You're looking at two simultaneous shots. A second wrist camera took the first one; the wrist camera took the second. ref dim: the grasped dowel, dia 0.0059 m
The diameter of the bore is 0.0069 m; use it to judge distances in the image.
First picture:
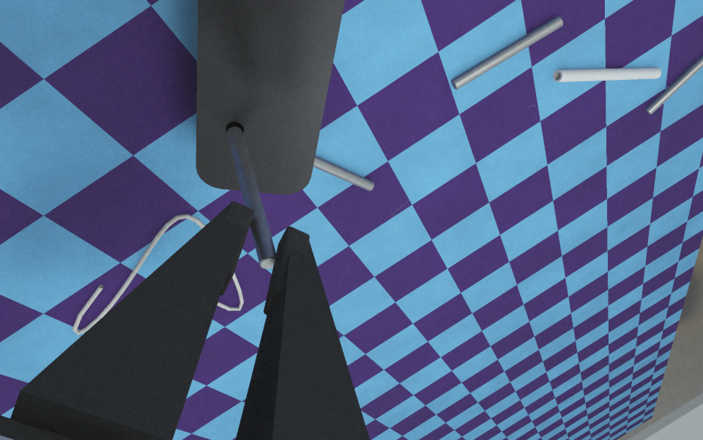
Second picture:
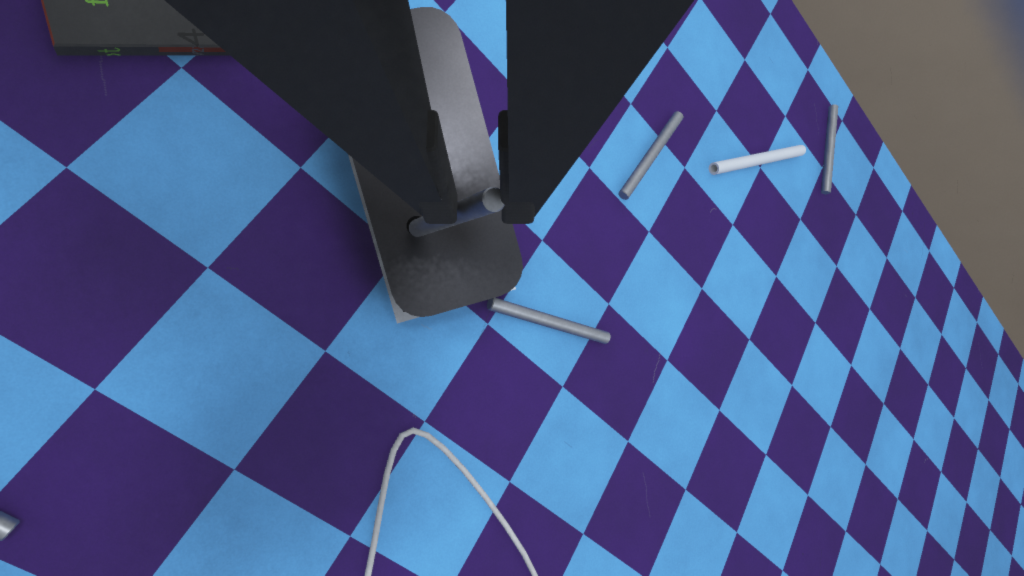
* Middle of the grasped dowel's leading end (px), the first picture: (234, 132)
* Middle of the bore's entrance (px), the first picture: (234, 129)
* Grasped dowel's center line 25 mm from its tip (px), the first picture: (245, 175)
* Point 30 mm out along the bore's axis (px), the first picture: (229, 178)
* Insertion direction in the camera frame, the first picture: [-0.10, -0.68, 0.72]
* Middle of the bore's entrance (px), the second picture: (416, 226)
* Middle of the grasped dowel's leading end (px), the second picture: (417, 228)
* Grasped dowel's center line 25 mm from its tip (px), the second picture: (440, 219)
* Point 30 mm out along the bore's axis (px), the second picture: (421, 215)
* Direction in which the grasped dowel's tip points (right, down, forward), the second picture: [-0.43, 0.01, 0.90]
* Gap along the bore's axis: 0.7 mm
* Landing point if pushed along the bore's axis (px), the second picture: (416, 228)
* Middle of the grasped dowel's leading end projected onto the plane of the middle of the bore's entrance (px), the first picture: (234, 131)

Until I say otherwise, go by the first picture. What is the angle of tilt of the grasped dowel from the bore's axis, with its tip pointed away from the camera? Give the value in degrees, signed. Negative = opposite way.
-3

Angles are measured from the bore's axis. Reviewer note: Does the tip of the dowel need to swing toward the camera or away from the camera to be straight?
The tip needs to swing 3° away from the camera.

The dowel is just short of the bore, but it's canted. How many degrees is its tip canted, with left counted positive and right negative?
+13°

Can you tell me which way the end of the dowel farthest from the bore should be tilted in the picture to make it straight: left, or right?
Left

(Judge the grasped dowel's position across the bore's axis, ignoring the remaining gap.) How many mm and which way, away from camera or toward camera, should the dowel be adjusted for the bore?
0.8 mm toward the camera.

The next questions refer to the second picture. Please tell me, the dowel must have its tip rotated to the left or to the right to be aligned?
To the right.

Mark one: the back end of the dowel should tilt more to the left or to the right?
left

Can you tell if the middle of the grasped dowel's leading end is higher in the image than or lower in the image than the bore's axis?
Lower

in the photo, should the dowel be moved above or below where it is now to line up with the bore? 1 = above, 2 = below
1

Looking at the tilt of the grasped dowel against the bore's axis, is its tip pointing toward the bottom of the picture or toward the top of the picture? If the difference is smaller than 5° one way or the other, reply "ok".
ok
